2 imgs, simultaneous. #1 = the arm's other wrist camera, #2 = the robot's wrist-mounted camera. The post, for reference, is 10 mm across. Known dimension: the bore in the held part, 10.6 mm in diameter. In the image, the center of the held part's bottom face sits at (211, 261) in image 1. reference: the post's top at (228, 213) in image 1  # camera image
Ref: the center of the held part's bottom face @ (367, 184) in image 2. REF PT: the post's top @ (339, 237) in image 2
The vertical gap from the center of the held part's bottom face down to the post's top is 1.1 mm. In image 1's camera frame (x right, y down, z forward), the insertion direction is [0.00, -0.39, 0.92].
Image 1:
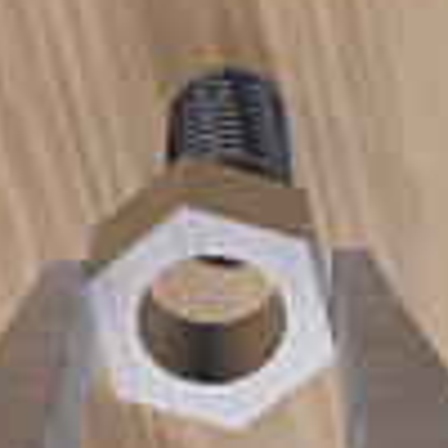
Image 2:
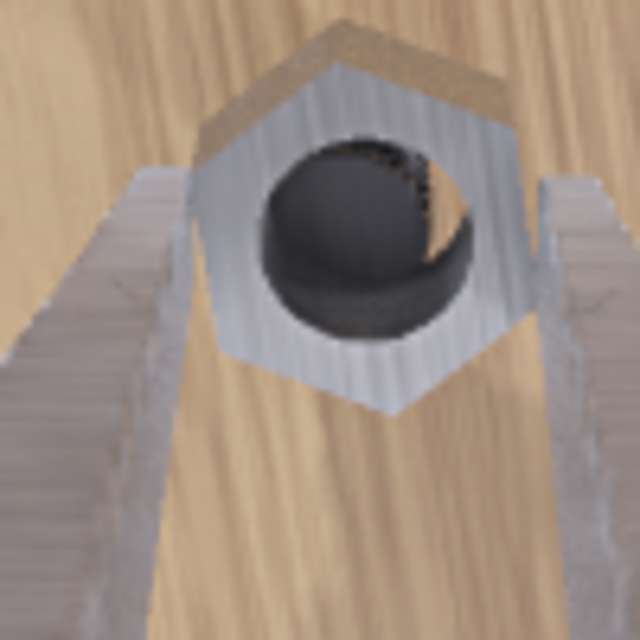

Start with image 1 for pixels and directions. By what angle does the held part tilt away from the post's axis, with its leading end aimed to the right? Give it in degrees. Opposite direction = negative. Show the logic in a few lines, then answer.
Leading end at (211, 261)
10 mm back along its center line: (211, 332)
If it were straight, that would be at (211, 332)
The difference has a component of 0.0 px to the left
At about 14.41 px/mm, that's 0.0 / 14.41 = 0.0 mm
Its back end leans asin(0.0 / 10) = 0° that way
Final answer: 0
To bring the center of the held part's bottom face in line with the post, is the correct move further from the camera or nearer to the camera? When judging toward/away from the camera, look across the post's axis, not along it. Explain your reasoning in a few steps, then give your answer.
Image 1: leading end at (211, 261), post at (228, 213)
Image 2: leading end at (367, 184), post at (339, 237)
Let g be the gap along the axis, d the offset away from image 1's camera, and s the offset to the right in image 1
s ≈ -1.2 mm
In image 1 it looks 3.6 mm out along the axis: 0.47 g + 0.88 d + 0.01 s = 3.6
In image 2 it looks -2.8 mm out along the axis: 0.35 g - 0.94 d - 0.01 s = -2.8
Solving: g = 1.2 mm, d = 3.4 mm
Final answer: nearer
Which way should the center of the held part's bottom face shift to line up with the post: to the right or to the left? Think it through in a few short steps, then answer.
Leading end at (211, 261), post at (228, 213)
Gap along the axis ≈ 1.1 mm
Pushed straight on, it lands at (212, 253)
Its miss has a component of 16.7 px to the left
Scale that way ≈ 13.4 px/mm
Offset = 16.7 / 13.4 = 1.2 mm
Final answer: right
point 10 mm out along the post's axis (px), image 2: (336, 308)
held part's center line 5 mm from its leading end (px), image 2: (366, 217)
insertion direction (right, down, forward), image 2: [0.00, -0.21, 0.98]
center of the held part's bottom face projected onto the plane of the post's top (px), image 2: (367, 177)
